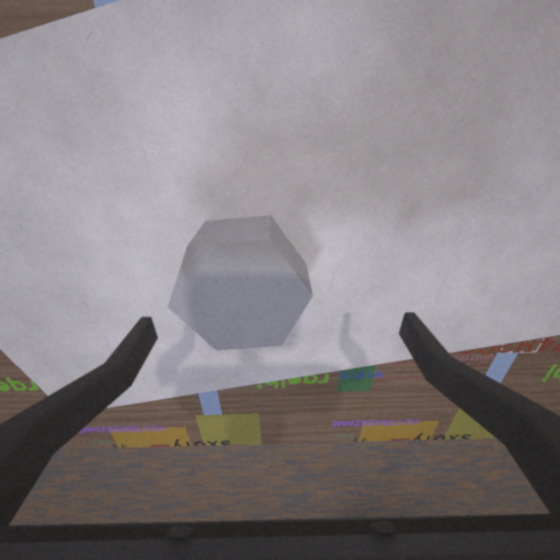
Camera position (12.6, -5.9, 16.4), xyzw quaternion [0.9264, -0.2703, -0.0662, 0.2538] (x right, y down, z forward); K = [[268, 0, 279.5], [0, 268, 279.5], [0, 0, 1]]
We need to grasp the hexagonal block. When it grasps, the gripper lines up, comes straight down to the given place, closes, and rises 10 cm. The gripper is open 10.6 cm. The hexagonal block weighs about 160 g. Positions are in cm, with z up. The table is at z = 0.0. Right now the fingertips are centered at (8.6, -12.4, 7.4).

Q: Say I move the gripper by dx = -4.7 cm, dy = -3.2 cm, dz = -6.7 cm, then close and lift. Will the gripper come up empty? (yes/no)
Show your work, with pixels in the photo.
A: Open fingertips: (176, 322) and (319, 319)
Their height above the table: 0.7 cm
Way in: clear.
The fingers overlap it by 3.3 cm from their tips.
They only catch its edge, so the first finger pushes it aside.
Answer: yes
